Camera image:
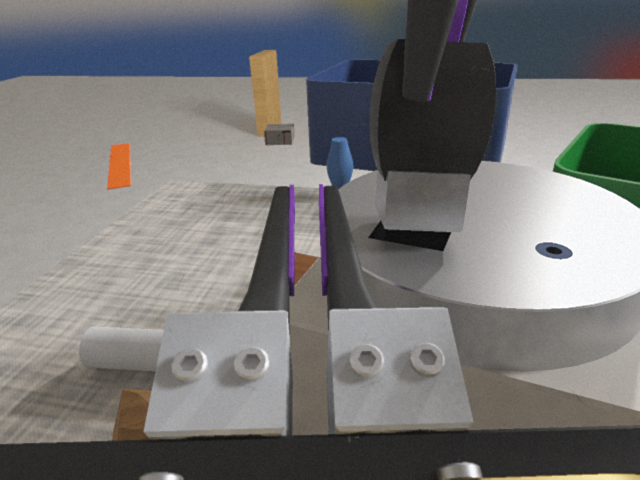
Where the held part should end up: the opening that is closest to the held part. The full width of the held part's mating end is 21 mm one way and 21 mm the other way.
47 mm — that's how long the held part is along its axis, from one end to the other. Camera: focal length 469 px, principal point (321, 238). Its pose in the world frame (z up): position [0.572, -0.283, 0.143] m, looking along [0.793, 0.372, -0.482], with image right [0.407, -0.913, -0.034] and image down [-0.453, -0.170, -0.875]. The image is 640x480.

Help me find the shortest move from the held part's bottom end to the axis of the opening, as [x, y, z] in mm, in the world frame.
[1.9, 0.6, 0.0]
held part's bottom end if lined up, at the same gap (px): (414, 217)

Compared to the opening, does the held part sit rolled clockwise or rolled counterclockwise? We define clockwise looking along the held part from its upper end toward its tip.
counterclockwise
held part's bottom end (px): (415, 220)
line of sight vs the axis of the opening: 63°
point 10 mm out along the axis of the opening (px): (416, 196)

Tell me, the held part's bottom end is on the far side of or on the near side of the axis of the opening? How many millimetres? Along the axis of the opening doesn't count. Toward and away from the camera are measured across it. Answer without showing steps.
2.0 mm to the near side

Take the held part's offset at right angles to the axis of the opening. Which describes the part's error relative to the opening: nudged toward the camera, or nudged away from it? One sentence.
It's nudged toward the camera.

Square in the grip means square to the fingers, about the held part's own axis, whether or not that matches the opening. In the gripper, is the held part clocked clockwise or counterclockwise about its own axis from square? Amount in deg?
24° counterclockwise
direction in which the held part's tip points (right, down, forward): [-0.05, 0.95, 0.32]

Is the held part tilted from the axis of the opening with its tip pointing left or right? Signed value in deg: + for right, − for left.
-2

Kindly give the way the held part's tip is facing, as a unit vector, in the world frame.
[-0.20, 0.00, -0.98]

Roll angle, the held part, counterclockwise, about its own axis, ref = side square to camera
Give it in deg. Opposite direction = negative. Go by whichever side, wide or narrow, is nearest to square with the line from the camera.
+13
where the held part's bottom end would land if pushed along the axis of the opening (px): (414, 230)
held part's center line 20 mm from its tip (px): (423, 149)

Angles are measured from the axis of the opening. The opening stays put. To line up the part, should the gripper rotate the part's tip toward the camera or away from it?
Rotate the tip 11° away from the camera.
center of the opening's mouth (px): (414, 227)
